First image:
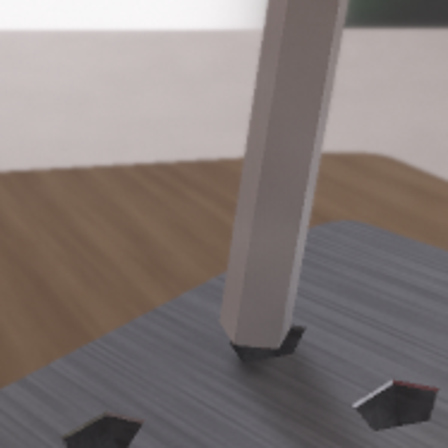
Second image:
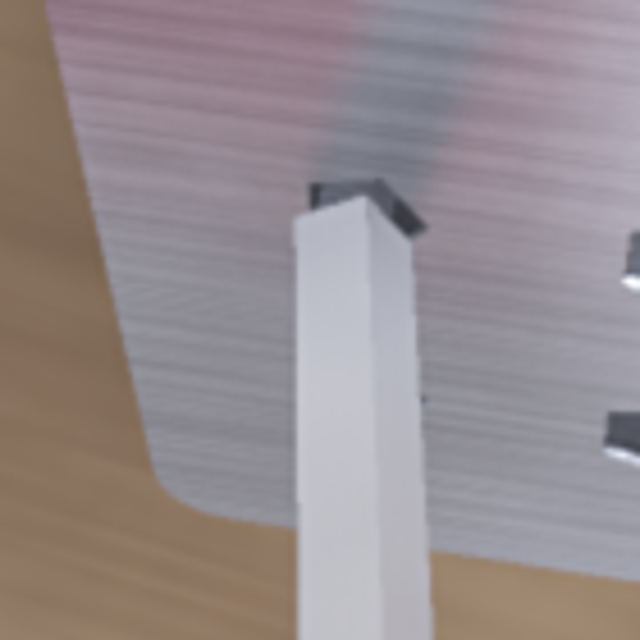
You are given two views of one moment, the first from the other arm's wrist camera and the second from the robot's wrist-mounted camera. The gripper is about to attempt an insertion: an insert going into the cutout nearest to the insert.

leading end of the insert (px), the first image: (254, 333)
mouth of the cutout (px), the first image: (267, 341)
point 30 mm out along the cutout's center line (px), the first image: (215, 124)
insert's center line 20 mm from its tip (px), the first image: (278, 190)
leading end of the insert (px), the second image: (348, 243)
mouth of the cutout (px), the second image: (360, 218)
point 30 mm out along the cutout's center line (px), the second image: (283, 562)
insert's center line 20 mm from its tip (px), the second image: (353, 422)
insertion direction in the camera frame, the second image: [0.18, -0.93, 0.33]
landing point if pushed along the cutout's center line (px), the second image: (352, 226)
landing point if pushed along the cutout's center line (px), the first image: (257, 343)

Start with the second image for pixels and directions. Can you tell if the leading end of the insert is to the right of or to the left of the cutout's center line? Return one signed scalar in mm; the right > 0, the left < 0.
-0.5

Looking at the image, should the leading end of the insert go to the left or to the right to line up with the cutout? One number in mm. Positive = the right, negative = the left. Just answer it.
0.5

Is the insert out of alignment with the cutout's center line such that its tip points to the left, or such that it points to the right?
left

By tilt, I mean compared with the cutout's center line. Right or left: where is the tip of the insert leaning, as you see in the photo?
left

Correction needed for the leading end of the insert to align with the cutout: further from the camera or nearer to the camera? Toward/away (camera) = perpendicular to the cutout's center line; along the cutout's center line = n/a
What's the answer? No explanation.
nearer

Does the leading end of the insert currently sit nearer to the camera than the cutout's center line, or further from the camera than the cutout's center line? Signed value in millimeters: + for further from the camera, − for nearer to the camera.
1.3

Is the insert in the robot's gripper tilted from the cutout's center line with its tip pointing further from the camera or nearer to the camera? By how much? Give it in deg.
18° further

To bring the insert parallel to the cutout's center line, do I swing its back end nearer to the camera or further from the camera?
further
